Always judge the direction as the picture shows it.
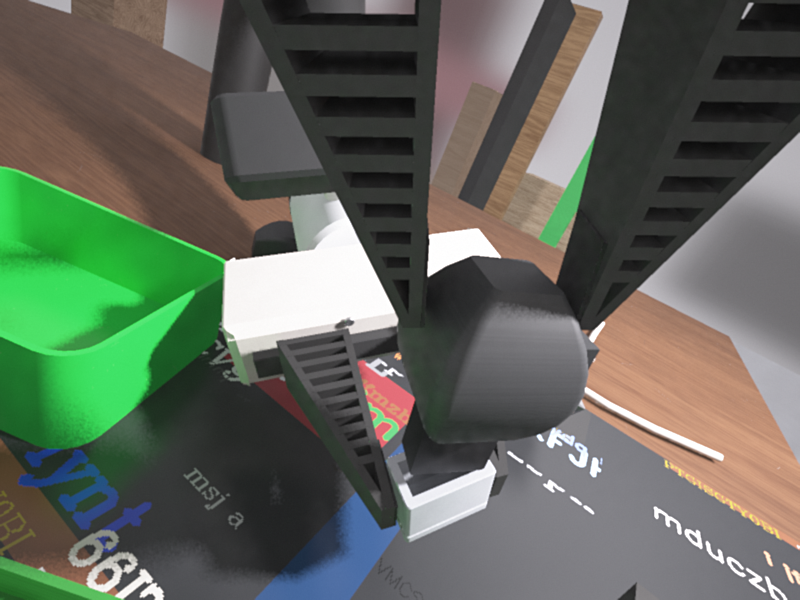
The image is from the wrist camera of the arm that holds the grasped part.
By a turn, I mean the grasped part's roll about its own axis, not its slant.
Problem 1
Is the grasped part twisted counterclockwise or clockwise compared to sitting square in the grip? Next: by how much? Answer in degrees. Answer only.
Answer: 13° counterclockwise

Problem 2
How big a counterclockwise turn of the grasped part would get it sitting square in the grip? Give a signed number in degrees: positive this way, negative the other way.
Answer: -13
